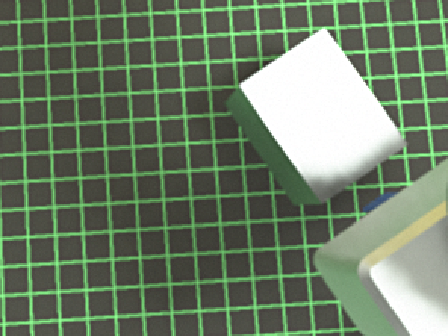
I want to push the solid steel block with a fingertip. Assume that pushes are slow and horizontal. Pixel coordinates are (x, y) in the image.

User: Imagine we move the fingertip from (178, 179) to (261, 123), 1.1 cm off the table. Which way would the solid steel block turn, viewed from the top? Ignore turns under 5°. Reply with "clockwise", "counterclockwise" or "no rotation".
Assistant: clockwise
